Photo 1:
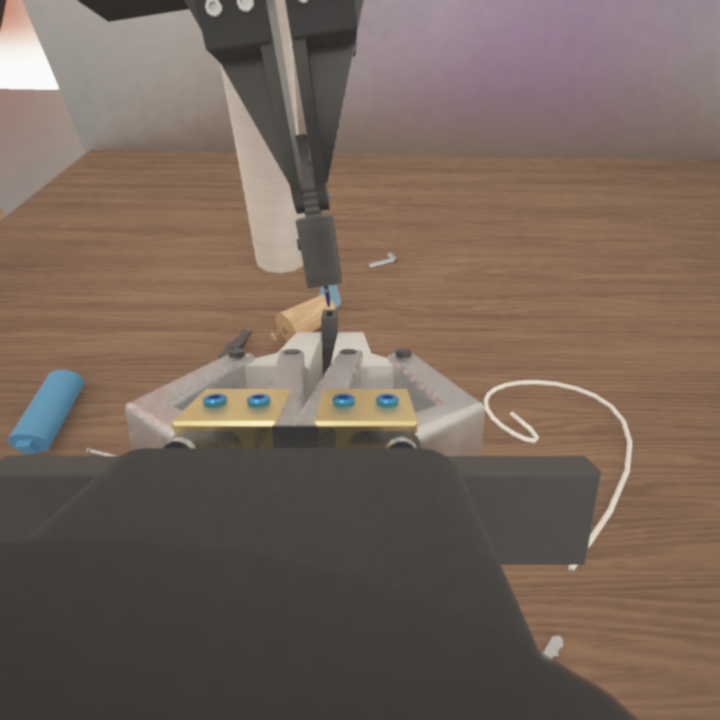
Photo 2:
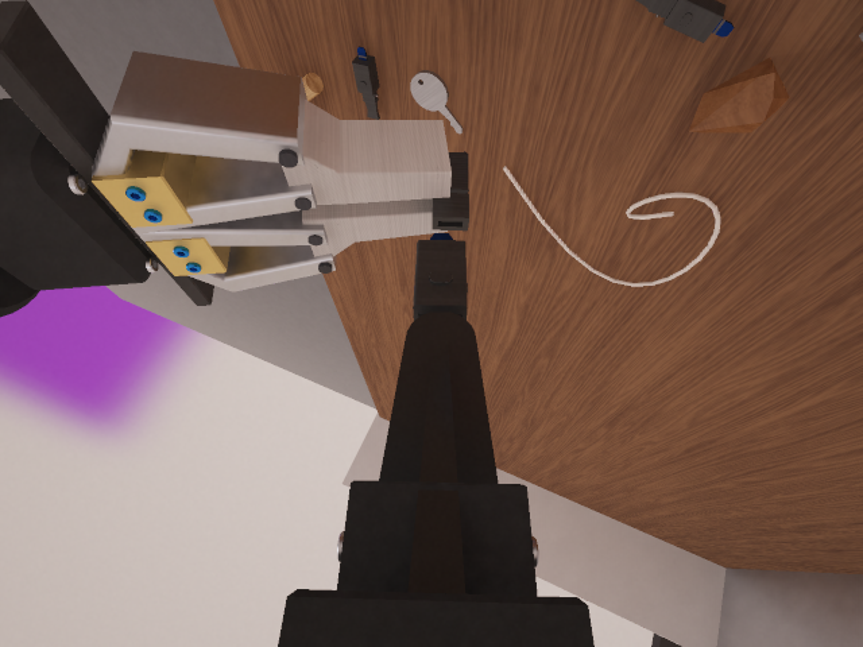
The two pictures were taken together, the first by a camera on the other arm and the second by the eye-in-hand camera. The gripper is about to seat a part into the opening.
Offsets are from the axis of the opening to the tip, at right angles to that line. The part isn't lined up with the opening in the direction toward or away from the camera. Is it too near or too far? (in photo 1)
Too near

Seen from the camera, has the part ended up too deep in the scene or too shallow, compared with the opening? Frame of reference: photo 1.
Too shallow

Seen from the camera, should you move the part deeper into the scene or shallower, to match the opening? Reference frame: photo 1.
Deeper

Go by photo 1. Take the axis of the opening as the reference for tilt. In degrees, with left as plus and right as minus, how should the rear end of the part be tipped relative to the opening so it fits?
-7°

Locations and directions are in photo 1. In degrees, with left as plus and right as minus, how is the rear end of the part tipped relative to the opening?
+7°

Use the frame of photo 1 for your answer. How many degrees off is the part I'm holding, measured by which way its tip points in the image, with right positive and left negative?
7°
